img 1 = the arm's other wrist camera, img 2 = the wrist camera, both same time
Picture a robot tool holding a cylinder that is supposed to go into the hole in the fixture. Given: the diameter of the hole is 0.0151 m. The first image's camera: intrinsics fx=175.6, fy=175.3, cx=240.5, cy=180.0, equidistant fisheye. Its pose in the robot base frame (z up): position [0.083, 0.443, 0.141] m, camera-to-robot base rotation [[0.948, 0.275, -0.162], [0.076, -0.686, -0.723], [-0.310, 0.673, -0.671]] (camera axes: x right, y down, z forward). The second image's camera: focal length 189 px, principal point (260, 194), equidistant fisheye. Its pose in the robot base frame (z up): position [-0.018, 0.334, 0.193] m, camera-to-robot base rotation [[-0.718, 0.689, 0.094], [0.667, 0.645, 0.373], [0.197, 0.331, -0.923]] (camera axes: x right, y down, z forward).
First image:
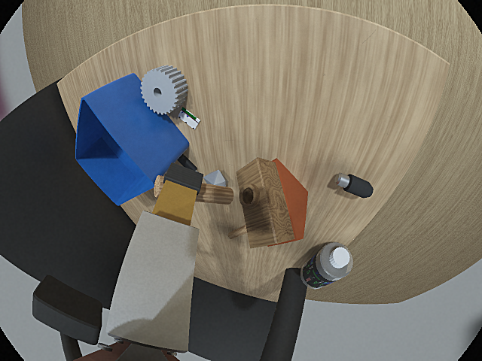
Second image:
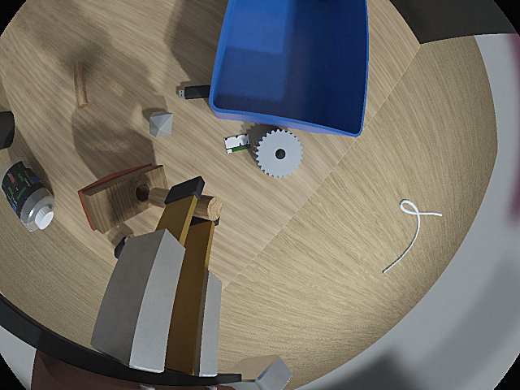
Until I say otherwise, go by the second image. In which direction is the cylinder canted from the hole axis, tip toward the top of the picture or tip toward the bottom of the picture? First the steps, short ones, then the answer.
Tip at (155, 196)
50 mm back along its center line: (203, 206)
If it were straight, that would be at (200, 201)
The difference has a component of 4.4 px toward the bottom of the picture
At about 1.66 px/mm, that's 4.4 / 1.66 = 2.7 mm
Its tail end leans asin(2.7 / 50) = 3° that way, so its tip points toward the top of the picture
=> up
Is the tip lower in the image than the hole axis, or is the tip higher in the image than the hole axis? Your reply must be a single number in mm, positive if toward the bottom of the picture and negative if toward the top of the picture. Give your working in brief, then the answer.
Tip at (155, 196), hole at (143, 192)
Gap along the axis ≈ 22.4 mm
Pushed straight in, it lands at (142, 194)
Its miss has a component of 2.3 px toward the bottom of the picture
Scale that way ≈ 1.17 px/mm
Offset = 2.3 / 1.17 = 2.0 mm
=> 2.0
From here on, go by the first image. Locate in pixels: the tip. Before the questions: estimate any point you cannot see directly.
(228, 195)
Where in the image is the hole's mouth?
(246, 195)
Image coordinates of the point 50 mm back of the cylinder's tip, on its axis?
(170, 188)
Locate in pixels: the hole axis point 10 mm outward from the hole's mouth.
(238, 195)
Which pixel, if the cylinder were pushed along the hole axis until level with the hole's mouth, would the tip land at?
(248, 197)
